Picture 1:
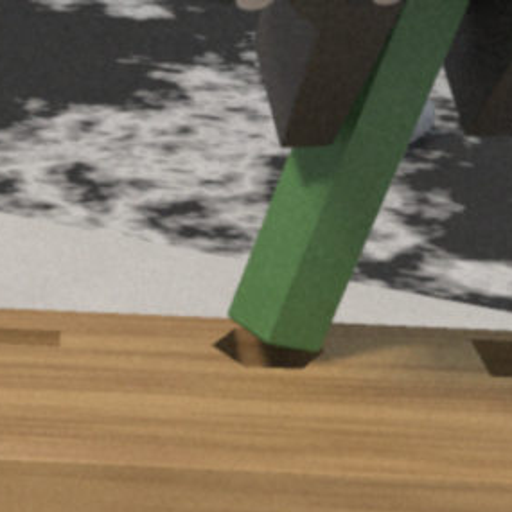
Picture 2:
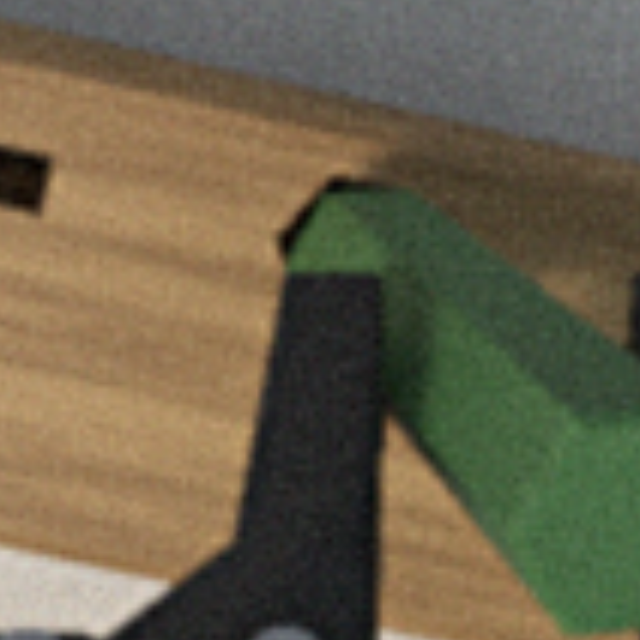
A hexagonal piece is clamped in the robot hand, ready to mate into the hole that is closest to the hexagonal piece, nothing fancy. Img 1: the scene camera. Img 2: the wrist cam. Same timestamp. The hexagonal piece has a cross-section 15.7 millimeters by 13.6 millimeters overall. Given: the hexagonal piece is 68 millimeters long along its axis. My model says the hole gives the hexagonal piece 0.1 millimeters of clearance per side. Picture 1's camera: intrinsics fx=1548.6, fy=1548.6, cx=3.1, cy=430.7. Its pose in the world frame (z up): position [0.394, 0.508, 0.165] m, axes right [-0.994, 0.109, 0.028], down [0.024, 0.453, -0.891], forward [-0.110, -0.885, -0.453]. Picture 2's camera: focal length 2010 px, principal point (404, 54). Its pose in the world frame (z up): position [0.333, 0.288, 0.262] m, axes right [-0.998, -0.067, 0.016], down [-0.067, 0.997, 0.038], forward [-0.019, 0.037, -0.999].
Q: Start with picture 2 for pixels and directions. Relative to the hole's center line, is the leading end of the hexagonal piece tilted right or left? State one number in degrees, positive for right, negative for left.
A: -13

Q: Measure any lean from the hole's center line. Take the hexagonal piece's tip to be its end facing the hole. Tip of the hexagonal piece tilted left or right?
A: Left

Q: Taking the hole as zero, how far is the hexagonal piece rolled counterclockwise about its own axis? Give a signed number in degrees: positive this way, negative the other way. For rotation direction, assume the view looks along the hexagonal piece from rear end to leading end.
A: 13

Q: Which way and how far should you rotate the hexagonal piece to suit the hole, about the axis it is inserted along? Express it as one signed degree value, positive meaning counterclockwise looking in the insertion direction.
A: -13°

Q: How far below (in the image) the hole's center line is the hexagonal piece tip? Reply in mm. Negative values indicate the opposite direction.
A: 0.2

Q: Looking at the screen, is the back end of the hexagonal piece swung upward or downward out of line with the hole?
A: downward
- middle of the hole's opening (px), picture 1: (268, 347)
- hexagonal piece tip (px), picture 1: (276, 327)
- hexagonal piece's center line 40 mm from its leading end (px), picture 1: (387, 56)
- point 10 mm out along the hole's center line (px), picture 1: (275, 281)
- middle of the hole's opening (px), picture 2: (359, 256)
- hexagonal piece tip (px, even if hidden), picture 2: (367, 262)
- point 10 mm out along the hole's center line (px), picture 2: (358, 271)
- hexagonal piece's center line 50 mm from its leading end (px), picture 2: (539, 430)
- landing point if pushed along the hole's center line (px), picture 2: (367, 257)
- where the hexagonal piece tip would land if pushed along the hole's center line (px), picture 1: (273, 348)
